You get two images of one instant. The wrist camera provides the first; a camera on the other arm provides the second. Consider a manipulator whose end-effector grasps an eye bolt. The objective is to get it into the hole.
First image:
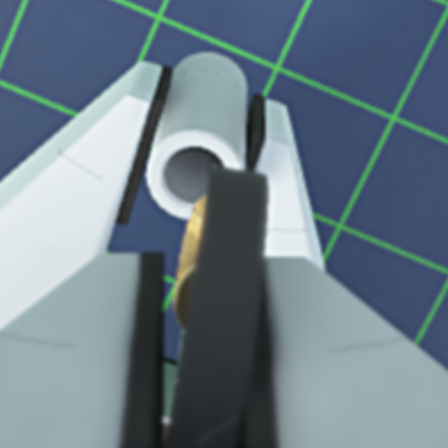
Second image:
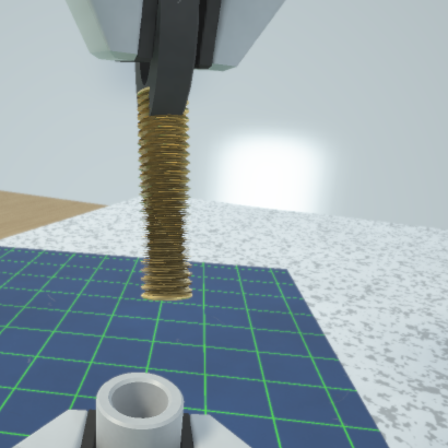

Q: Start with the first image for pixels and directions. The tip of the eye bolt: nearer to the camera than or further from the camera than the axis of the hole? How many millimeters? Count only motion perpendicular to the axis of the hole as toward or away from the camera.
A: Nearer, 2.7 mm

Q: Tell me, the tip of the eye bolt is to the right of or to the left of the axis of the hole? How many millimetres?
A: Right, 4.0 mm

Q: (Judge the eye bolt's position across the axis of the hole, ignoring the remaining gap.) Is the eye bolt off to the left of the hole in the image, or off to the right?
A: It's off to the right.

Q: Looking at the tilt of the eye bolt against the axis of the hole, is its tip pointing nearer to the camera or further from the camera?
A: Further

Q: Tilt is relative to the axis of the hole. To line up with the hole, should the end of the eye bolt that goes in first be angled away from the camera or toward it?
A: toward

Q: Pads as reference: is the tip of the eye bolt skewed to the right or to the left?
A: Right
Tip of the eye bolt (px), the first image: [220, 223]
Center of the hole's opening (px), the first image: [195, 177]
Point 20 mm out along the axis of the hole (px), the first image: [183, 259]
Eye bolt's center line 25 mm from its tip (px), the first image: [216, 284]
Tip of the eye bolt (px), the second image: [166, 297]
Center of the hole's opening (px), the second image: [140, 396]
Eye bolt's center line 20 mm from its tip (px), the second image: [164, 164]
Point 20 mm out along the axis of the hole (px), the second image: [145, 277]
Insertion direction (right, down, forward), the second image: [-0.04, 0.94, 0.33]
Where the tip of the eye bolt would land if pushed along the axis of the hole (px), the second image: [161, 384]
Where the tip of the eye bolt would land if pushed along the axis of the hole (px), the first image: [225, 162]
